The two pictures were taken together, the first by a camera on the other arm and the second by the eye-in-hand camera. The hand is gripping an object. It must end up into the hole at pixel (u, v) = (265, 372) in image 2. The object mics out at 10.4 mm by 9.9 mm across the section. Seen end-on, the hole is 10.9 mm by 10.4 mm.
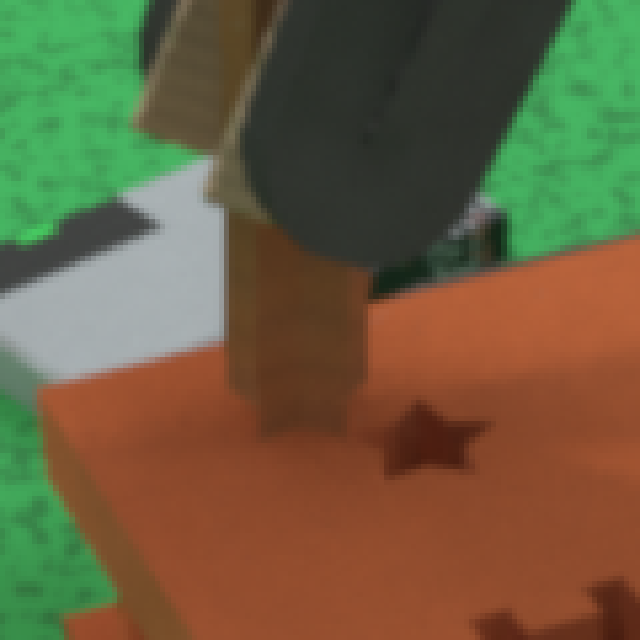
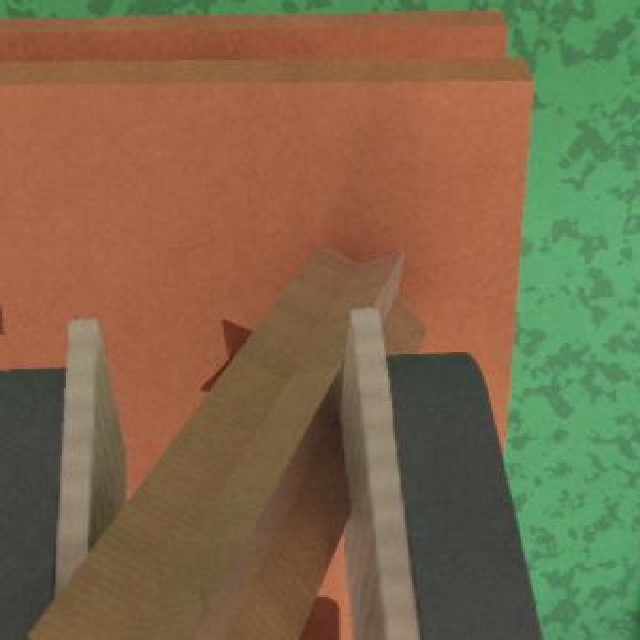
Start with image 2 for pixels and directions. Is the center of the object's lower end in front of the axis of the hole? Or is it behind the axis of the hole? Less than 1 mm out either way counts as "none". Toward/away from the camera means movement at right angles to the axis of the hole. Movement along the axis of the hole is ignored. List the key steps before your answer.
Image 2: tip at x=360, y=301, hole at x=265, y=372
Image 1: tip at x=298, y=400, hole at x=424, y=441
Let g be the gap along the axis, d the offset away from image 2's camera, and s the offset to the right in image 2
s ≈ 6.4 mm
In image 2 it looks -6.8 mm out along the axis: 0.46 g + 0.89 d - 0.07 s = -6.8
In image 1 it looks 3.4 mm out along the axis: 0.83 g + 0.12 d + 0.54 s = 3.4
Solving: g = 1.0 mm, d = -7.7 mm
Final answer: In front
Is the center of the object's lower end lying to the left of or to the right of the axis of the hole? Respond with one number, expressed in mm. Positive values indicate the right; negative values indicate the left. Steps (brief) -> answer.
Tip at x=360, y=301, hole at x=265, y=372
Gap along the axis ≈ 1.1 mm
Pushed straight in, it lands at x=360, y=295
Its miss has a component of 81.6 px to the right
Scale that way ≈ 12.82 px/mm
Offset = 81.6 / 12.82 = 6.4 mm
Final answer: 6.4
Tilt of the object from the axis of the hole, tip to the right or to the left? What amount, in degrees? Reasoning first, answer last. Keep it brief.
Tip at x=360, y=301
30 mm back along its center line: x=239, y=512
If it were straight, that would be at x=342, y=526
The difference has a component of 103.7 px to the left
At about 19.01 px/mm, that's 103.7 / 19.01 = 5.5 mm
Its rear end leans asin(5.5 / 30) = 11° that way, so its tip points to the right
Final answer: Right, 11 deg
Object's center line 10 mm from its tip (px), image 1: x=298, y=298
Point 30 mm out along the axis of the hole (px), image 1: x=406, y=75
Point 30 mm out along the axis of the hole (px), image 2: x=209, y=609
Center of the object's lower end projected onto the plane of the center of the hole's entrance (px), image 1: x=299, y=412
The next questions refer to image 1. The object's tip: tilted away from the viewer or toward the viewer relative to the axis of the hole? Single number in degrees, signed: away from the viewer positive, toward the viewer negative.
10
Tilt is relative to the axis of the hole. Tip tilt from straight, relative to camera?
10° away from the camera.
